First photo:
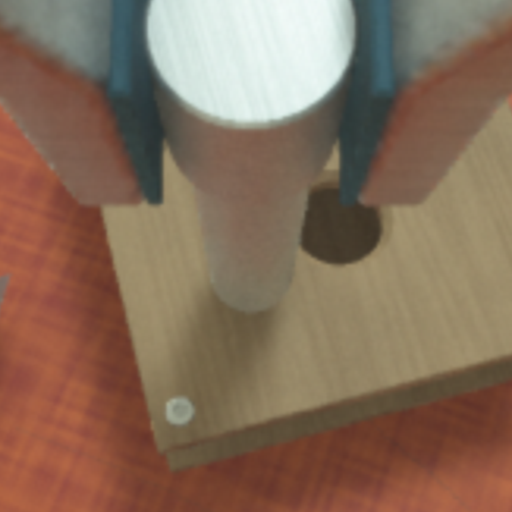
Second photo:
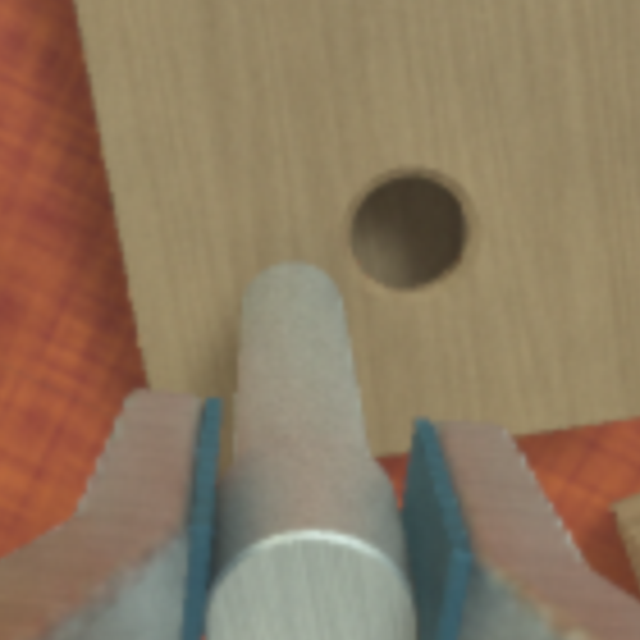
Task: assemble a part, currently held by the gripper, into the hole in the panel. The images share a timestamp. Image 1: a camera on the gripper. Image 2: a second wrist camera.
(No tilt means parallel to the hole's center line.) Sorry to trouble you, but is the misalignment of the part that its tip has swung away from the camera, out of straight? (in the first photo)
Yes

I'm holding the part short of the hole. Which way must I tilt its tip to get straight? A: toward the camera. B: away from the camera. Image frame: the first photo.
A

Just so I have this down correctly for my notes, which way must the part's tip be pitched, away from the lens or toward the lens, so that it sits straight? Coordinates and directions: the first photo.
Toward

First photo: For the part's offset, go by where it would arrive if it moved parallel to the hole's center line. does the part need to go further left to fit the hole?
no

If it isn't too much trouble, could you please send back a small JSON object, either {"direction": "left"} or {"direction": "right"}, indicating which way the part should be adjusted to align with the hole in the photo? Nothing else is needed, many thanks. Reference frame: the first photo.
{"direction": "right"}

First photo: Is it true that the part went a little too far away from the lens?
No

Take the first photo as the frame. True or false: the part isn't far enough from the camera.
True

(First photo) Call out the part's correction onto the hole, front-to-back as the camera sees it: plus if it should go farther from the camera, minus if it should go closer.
+14 mm
